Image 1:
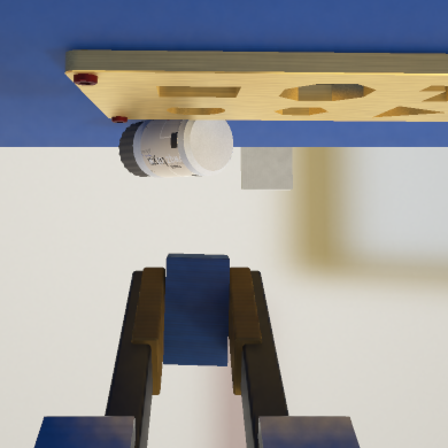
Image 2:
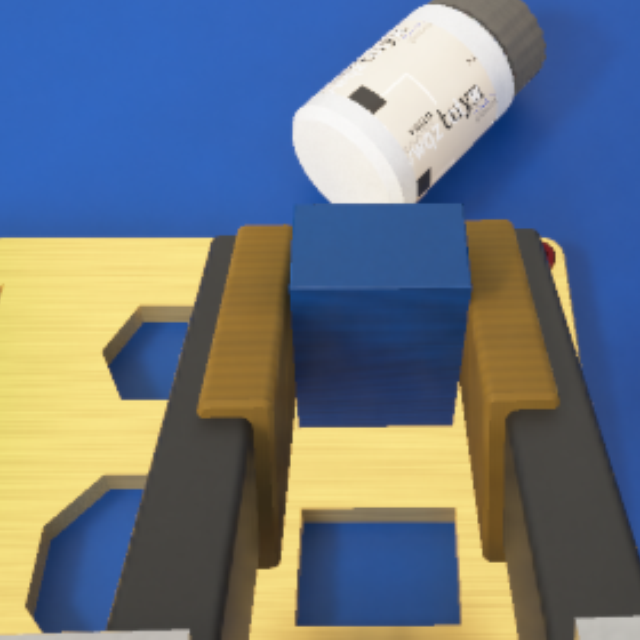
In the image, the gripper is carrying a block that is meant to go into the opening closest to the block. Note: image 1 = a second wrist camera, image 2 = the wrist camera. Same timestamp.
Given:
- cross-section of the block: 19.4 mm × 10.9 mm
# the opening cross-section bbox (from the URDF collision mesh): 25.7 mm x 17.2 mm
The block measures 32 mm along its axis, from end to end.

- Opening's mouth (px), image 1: (198, 92)
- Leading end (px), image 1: (198, 255)
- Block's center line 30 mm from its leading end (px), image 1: (195, 353)
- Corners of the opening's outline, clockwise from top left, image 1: (156, 86), (241, 86), (236, 97), (158, 96)
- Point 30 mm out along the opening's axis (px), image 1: (197, 186)
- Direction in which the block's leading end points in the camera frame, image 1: [0.03, -1.00, 0.09]
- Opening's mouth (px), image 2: (378, 564)
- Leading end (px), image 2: (375, 386)
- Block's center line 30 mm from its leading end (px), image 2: (379, 253)
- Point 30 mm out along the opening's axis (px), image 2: (377, 483)
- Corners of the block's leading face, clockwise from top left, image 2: (301, 347), (446, 346), (452, 426), (298, 428)
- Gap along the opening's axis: 52 mm
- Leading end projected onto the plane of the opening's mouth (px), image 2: (376, 542)
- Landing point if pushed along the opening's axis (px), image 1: (198, 94)
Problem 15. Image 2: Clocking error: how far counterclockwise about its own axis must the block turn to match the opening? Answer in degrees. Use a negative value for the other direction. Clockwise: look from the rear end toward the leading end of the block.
-1
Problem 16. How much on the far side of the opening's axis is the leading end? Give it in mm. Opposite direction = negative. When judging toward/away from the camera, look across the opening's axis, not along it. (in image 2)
3
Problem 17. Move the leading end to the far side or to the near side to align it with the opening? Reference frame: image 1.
Near side
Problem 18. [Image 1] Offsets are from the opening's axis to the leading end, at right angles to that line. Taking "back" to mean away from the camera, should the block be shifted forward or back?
forward
